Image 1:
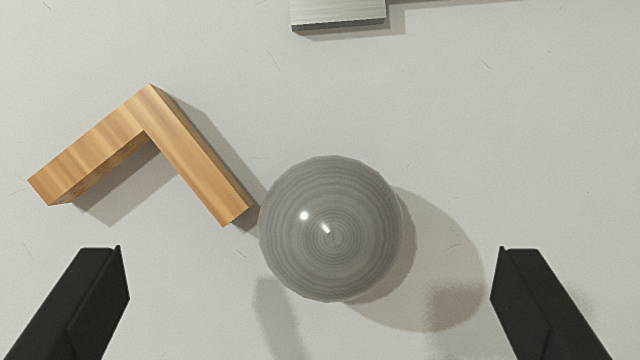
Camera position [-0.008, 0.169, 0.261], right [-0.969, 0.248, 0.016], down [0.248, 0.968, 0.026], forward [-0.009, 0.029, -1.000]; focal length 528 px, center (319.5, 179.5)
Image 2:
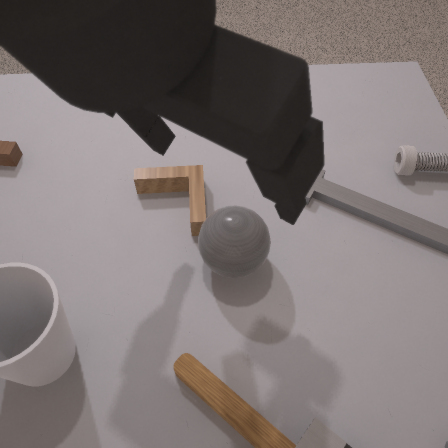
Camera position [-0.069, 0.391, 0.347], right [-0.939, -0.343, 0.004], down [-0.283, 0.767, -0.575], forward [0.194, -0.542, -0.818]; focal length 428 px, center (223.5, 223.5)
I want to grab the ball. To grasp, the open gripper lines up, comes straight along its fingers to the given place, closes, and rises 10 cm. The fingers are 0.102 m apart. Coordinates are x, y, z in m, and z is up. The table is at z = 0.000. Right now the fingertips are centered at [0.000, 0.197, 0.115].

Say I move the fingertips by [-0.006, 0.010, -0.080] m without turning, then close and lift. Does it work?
Yes.

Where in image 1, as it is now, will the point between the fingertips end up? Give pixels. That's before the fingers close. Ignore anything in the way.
[330, 255]

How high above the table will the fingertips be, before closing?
0.035 m
